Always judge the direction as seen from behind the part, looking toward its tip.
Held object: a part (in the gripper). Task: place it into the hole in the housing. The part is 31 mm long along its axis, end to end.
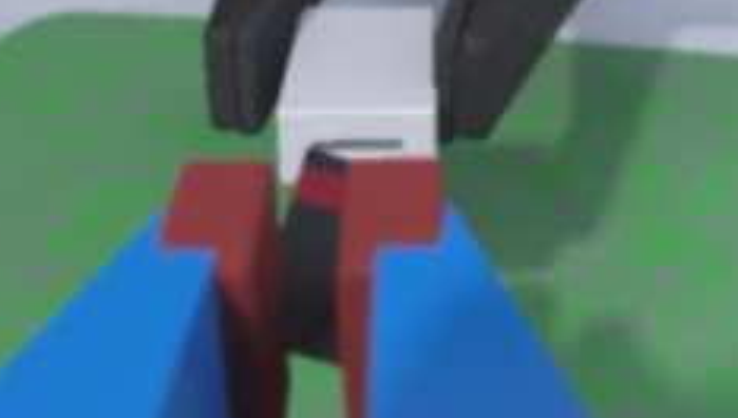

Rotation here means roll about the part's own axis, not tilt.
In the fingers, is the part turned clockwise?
yes
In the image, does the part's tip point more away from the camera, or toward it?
away
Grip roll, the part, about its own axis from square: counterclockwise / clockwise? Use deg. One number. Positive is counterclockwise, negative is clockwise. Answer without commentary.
-18
